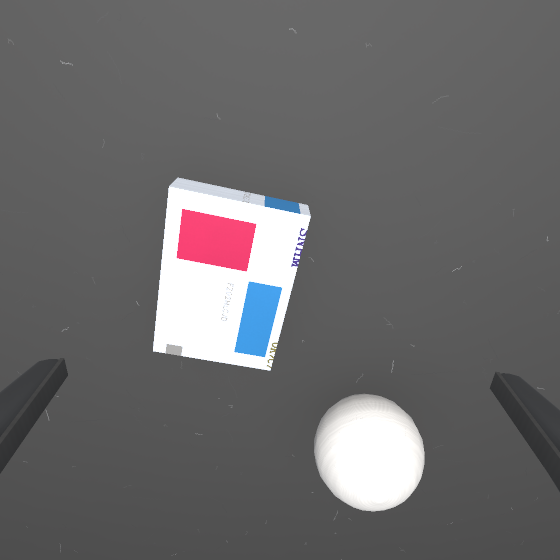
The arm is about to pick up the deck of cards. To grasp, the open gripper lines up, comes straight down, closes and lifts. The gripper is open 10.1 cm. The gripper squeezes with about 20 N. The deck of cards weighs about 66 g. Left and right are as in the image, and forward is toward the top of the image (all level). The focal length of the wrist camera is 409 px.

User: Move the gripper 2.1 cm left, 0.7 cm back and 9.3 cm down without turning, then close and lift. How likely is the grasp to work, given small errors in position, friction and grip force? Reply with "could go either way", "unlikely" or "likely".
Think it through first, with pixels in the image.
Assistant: Open fingertips: (117, 245) and (344, 254)
Their height above the table: 1.3 cm
Way in: clear.
The fingers overlap it by 0.4 cm from their tips.
Width at the pads: 6.0 cm
Once gripped, the pads press on it about 10° from head-on.
Weight: about 66 g
Center of mass: (227, 280), 1.8 cm horizontally from the middle of where it's gripped
The pads can hold that.
Answer: likely
